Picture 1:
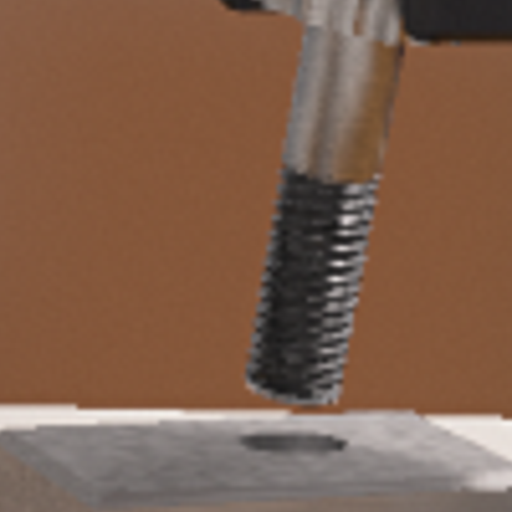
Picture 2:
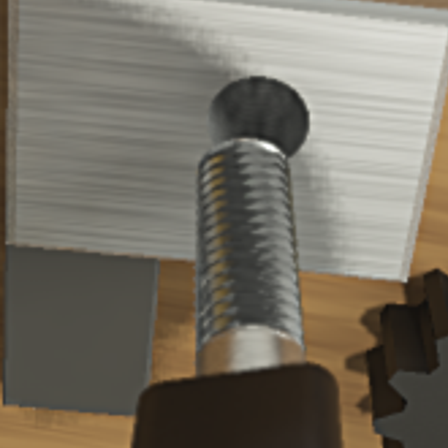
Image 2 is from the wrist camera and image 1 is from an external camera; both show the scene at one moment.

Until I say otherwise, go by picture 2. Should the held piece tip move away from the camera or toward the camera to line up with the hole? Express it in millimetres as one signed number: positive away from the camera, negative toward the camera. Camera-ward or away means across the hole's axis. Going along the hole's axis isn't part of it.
-3.0

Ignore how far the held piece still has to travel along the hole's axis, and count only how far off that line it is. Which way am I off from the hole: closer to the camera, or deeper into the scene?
Deeper into the scene.

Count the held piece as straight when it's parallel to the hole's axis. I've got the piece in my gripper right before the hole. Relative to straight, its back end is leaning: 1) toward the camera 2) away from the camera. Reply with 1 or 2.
2

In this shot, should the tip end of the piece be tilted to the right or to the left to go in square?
It should be tilted to the right.
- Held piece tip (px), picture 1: [291, 387]
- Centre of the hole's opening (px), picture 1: [293, 442]
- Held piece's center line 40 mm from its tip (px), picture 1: [347, 76]
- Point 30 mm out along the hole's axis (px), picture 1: [296, 200]
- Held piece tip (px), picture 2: [243, 171]
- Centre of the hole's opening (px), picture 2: [258, 122]
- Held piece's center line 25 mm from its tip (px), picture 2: [249, 332]
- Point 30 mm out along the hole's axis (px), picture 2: [255, 255]
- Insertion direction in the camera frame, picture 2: [0.00, -0.46, 0.89]
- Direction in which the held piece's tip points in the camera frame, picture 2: [-0.05, -0.66, 0.75]
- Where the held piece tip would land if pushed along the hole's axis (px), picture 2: [244, 142]
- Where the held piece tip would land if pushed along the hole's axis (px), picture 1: [290, 448]
